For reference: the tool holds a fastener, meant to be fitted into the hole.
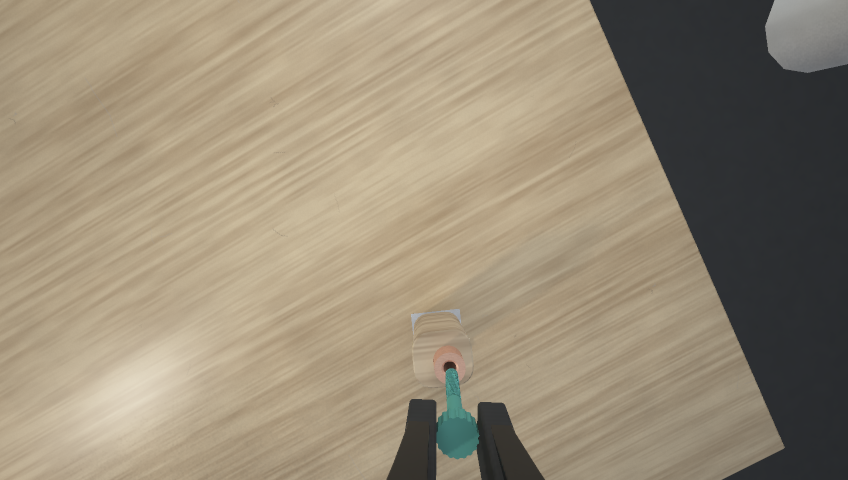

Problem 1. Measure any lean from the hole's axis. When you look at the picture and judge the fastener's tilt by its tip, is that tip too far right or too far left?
The tip is too far right.

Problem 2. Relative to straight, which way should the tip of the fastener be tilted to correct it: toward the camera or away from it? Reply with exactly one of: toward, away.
away

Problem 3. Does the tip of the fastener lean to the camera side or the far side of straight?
It leans to the camera side, by 4.4°.

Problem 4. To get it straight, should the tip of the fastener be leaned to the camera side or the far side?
Lean it 4.4° to the far side.

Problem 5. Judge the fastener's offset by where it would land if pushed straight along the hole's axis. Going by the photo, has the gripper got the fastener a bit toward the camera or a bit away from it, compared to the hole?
A bit toward the camera, 0.8 mm.

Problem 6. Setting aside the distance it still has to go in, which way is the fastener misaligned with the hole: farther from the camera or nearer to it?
Nearer

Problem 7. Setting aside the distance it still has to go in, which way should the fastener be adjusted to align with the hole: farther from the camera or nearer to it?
Farther
